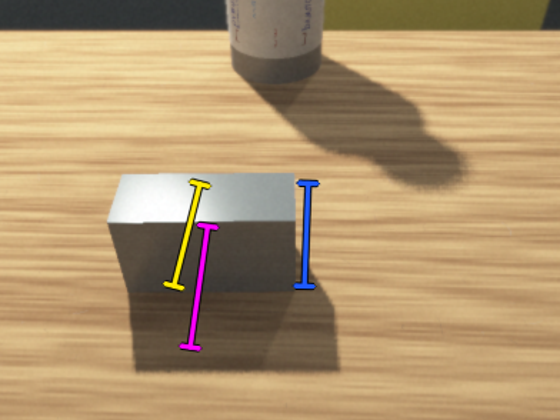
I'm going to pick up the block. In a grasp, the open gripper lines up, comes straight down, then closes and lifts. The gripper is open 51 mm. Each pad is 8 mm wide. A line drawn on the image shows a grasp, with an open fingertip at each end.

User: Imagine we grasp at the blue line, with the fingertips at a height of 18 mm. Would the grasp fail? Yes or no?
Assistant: Yes
